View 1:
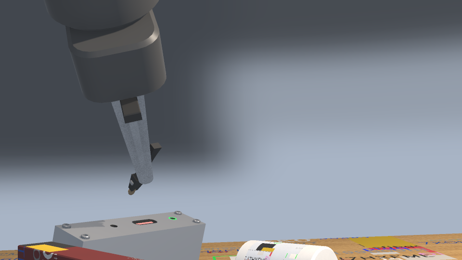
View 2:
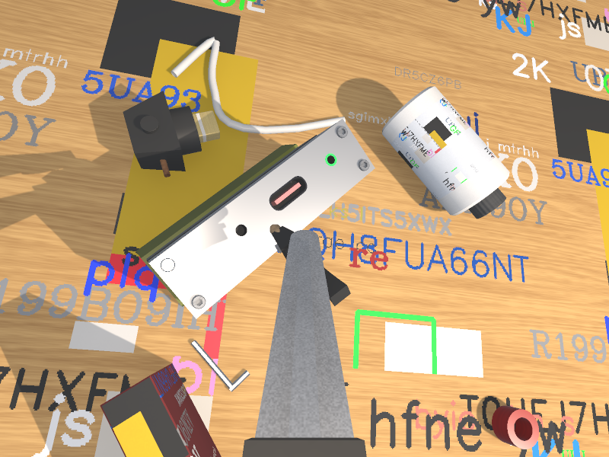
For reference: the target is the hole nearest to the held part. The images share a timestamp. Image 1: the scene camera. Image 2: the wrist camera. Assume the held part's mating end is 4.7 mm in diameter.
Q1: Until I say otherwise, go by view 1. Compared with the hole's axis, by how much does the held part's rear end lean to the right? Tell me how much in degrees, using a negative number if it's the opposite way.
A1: +13
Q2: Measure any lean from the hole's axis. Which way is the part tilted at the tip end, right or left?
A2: Left
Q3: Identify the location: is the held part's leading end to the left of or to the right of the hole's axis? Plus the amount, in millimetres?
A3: right, 7.5 mm
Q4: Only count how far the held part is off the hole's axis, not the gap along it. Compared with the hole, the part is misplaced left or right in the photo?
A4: Right
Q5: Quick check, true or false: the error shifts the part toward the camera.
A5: False
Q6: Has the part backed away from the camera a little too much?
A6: Yes
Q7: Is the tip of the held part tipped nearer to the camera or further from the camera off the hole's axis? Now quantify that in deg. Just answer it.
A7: further, 29 degrees
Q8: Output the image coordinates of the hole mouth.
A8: [113, 225]
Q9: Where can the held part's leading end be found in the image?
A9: [130, 193]
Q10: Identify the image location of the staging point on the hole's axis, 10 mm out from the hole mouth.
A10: [116, 212]
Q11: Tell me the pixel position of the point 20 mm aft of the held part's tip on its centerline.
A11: [140, 175]
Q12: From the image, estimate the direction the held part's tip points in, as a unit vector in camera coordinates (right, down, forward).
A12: [-0.45, 0.72, 0.53]
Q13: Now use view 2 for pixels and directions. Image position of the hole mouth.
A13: [241, 230]
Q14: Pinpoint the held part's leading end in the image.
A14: [273, 227]
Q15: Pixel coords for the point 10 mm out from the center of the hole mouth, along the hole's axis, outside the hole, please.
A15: [246, 229]
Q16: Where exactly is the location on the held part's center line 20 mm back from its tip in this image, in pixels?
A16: [296, 250]
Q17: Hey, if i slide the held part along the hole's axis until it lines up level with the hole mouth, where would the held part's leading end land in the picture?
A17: [256, 229]
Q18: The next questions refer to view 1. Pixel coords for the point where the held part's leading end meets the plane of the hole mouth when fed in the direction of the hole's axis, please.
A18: [124, 227]
